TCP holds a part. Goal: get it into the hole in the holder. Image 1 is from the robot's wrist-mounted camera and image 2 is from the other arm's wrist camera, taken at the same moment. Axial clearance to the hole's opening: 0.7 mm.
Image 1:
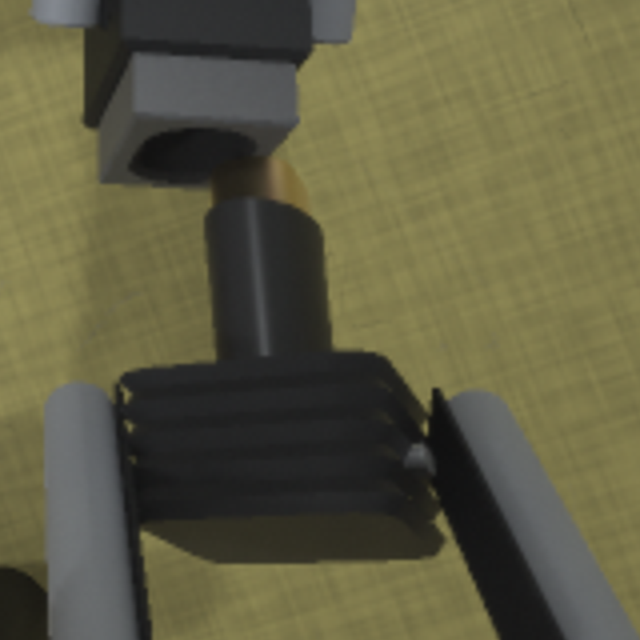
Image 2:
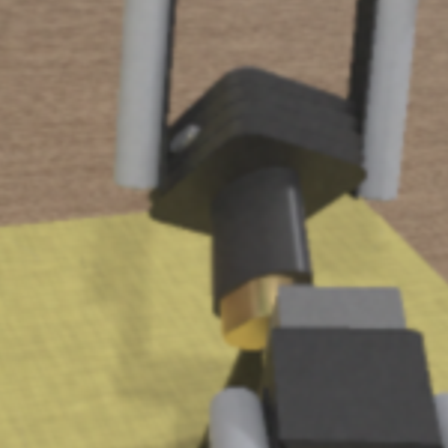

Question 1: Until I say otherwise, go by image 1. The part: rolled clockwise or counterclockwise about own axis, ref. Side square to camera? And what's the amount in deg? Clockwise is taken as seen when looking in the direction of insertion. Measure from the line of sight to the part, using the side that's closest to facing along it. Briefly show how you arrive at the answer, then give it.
Across its tip, its midline runs from x=220, y=187 to x=298, y=176
Square to the camera, that would run from x=218, y=184 to x=299, y=179
So it's rolled about 13° counterclockwise
Answer: 13° counterclockwise
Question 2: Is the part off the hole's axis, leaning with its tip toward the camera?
No
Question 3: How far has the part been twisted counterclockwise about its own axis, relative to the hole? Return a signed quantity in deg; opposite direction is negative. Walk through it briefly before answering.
Across its tip, its midline runs from x=220, y=187 to x=298, y=176
Matched to the hole, that would run from x=220, y=180 to x=298, y=184
So it's rolled about 30° counterclockwise
Answer: 30
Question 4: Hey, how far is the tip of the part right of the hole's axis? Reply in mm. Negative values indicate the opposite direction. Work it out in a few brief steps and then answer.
Tip at x=259, y=182, hole at x=191, y=157
Gap along the axis ≈ 0.7 mm
Pushed straight in, it lands at x=258, y=175
Its miss has a component of 66.8 px right
Scale that way ≈ 9.25 px/mm
Offset = 66.8 / 9.25 = 7.2 mm
Answer: 7.2
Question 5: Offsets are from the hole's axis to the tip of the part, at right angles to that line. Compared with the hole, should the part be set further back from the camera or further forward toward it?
Further forward
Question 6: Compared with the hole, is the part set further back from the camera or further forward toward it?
Further back
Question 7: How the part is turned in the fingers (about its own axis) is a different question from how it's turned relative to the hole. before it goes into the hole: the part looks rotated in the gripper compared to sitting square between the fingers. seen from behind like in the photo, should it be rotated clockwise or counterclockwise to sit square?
clockwise
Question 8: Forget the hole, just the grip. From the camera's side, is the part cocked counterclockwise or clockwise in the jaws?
counterclockwise
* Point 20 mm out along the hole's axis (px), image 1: x=196, y=341
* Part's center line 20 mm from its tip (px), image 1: x=275, y=358
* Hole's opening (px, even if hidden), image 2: x=326, y=323
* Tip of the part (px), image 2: x=264, y=332
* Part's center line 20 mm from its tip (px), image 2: x=255, y=217
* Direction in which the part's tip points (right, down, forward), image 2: [-0.03, 0.84, -0.53]
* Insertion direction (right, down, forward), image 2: [-0.06, 0.79, -0.60]
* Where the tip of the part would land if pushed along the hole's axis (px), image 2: x=264, y=336
